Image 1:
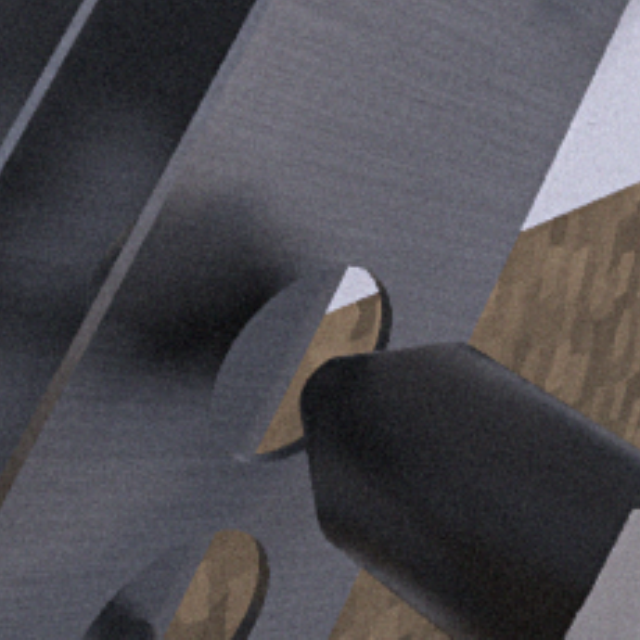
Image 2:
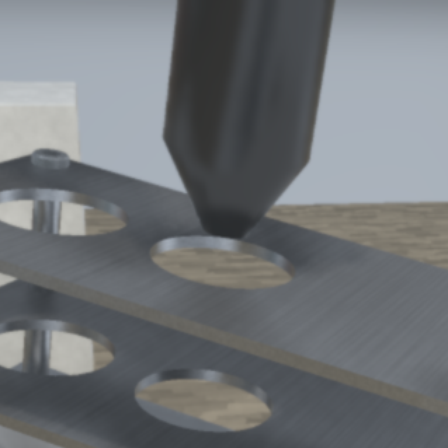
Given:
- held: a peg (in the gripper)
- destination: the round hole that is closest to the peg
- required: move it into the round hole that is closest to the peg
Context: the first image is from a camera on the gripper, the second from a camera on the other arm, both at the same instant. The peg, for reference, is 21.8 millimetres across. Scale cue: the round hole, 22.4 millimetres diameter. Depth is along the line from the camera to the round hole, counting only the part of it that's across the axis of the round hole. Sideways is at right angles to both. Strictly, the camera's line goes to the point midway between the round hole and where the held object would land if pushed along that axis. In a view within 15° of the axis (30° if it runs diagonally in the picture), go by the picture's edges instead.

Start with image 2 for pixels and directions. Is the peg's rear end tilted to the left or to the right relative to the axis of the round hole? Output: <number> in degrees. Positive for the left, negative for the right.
0
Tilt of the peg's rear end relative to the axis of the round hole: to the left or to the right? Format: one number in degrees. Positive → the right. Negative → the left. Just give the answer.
0
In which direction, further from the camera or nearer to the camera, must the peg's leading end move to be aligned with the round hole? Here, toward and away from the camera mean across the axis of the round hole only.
Nearer
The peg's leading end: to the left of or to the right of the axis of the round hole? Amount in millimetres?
Left, 0.3 mm
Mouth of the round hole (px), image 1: (307,363)
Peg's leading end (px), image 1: (328,387)
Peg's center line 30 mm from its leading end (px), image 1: (530,528)
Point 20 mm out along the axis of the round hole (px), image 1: (432,449)
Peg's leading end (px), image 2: (225,230)
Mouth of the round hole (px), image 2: (223,261)
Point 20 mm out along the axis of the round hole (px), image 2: (240,134)
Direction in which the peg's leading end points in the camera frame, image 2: [-0.19, 0.90, 0.40]
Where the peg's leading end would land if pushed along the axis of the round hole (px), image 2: (221,259)
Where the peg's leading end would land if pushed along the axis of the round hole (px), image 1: (300,368)
